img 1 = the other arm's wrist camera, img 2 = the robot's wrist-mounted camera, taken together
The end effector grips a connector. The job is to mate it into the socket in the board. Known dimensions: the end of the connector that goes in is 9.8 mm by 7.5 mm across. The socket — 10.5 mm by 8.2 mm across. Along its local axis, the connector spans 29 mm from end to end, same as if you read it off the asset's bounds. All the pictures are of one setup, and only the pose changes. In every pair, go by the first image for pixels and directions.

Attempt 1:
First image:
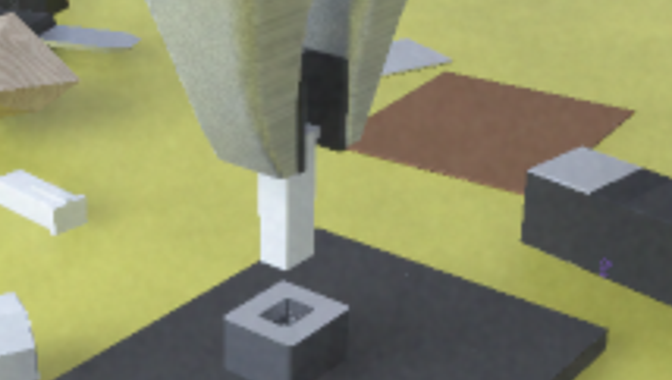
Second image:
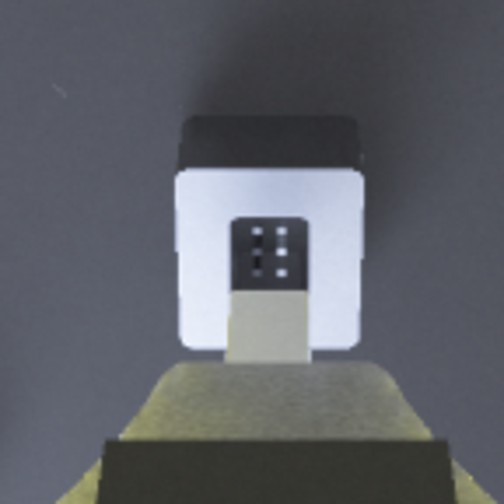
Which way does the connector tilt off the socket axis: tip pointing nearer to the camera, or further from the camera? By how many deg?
0 deg
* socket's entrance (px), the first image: (286, 312)
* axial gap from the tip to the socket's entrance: 13.2 mm

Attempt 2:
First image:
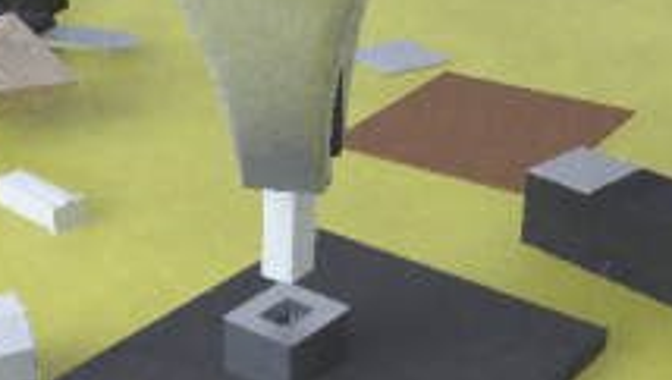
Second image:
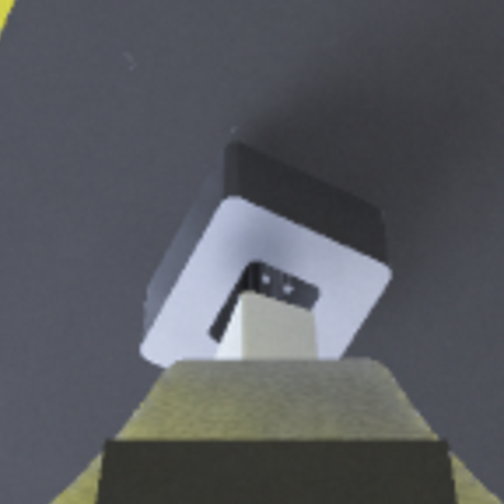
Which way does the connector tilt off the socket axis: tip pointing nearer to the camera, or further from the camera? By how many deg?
nearer, 2 deg
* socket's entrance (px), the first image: (286, 312)
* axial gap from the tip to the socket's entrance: 8.7 mm

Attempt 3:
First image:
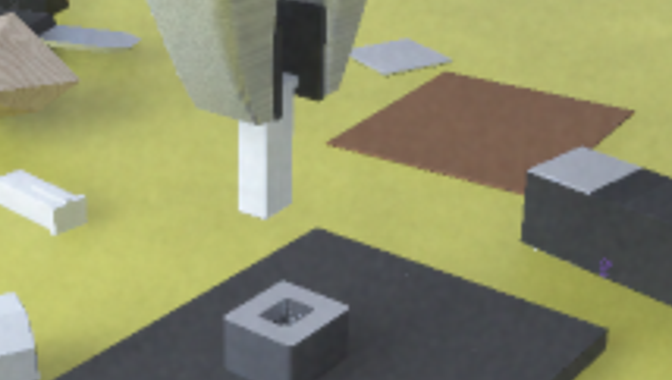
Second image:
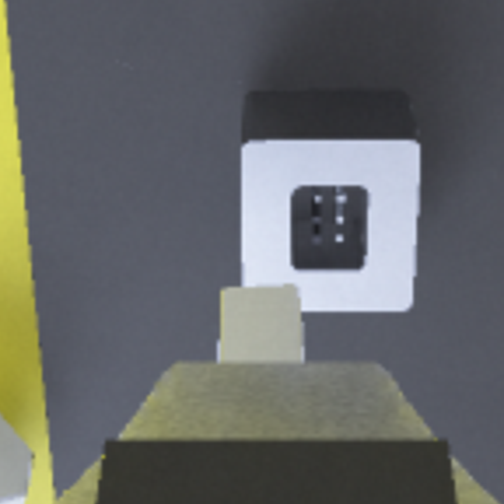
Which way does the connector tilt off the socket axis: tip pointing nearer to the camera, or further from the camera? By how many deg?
further, 1 deg
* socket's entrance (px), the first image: (286, 312)
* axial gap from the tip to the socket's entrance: 22.1 mm

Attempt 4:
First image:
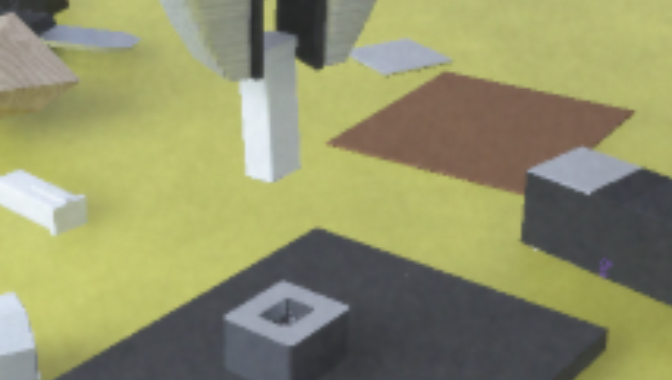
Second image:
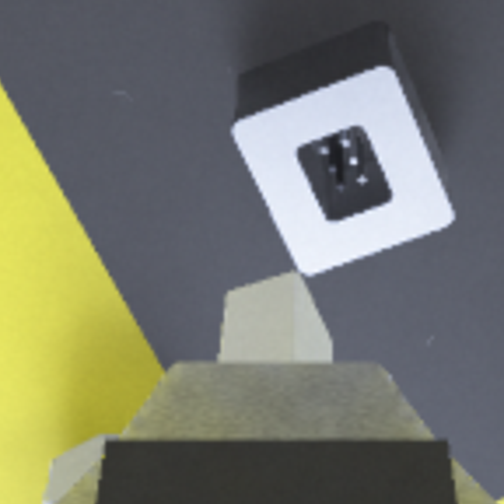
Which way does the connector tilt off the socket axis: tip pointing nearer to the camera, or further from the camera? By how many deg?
0 deg
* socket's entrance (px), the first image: (286, 312)
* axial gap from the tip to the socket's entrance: 30.1 mm

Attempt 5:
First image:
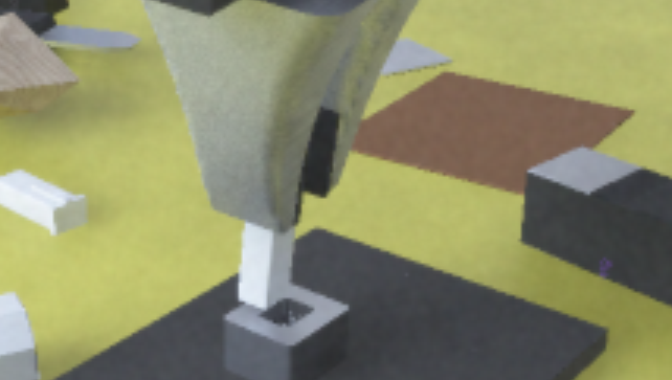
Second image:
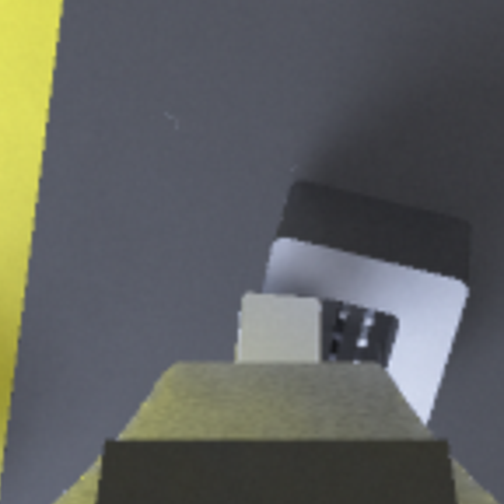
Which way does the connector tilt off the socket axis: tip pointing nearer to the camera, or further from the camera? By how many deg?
further, 3 deg
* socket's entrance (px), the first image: (286, 312)
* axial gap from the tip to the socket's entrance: 1.3 mm

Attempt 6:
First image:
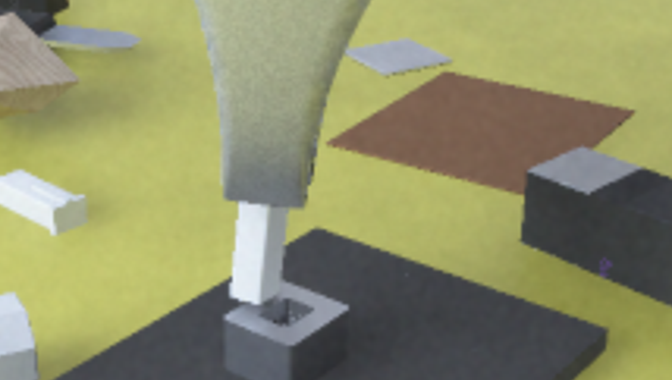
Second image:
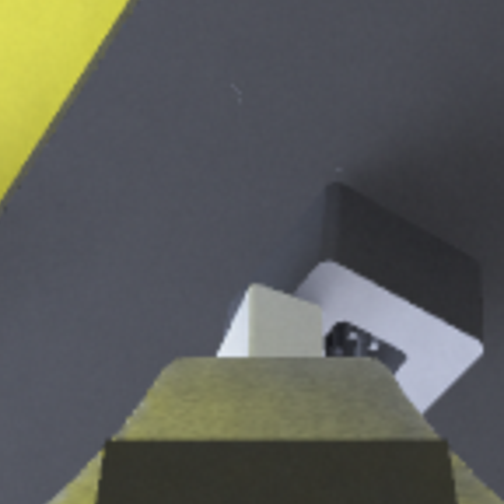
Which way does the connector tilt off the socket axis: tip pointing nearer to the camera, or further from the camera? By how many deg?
nearer, 8 deg
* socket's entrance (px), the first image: (286, 312)
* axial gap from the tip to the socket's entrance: 1.0 mm
